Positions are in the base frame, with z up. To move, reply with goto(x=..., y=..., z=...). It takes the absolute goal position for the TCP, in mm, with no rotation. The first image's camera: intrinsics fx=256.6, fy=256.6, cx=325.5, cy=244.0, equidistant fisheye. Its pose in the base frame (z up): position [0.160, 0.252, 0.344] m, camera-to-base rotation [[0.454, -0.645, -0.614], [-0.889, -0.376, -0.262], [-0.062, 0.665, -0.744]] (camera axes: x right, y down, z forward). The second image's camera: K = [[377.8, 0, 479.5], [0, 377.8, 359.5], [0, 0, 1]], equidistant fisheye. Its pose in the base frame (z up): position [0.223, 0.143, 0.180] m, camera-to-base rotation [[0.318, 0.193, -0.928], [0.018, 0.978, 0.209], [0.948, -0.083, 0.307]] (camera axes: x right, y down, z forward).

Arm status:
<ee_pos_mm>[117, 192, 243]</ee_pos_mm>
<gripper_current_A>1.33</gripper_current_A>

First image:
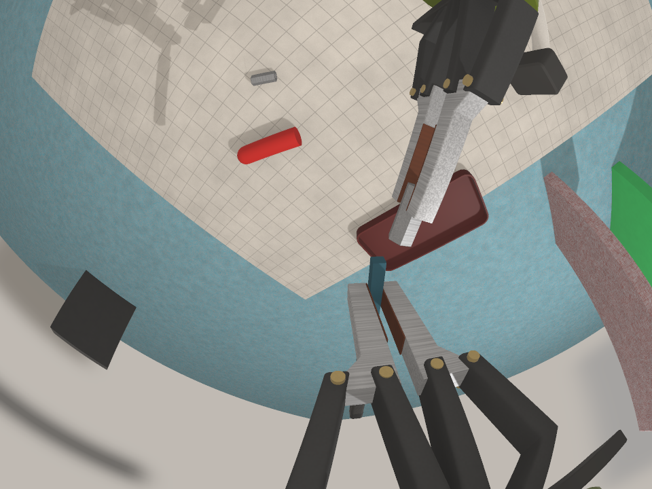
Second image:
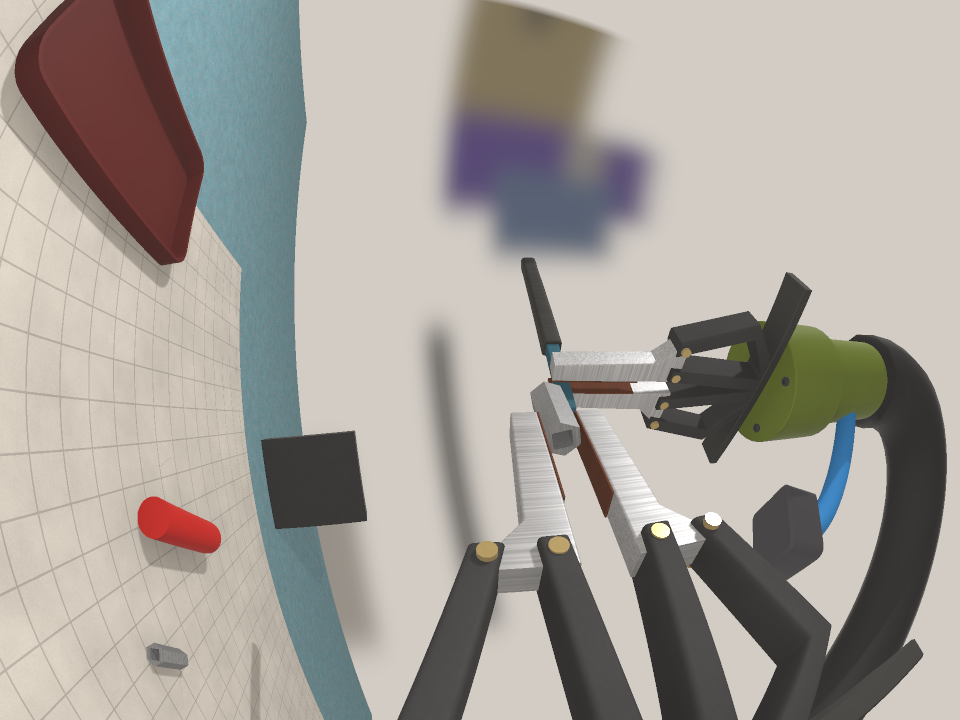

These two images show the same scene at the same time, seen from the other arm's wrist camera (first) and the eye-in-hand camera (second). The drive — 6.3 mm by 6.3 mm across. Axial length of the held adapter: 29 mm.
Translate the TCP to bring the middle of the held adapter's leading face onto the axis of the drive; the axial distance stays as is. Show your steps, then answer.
Now at [117, 192, 243]
Move by [-2, 12, 13]
x: 117 - 2 = 115
y: 192 + 12 = 204
z: 243 + 13 = 256
Answer: goto(x=115, y=204, z=256)
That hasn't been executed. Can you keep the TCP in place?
goto(x=117, y=192, z=243)
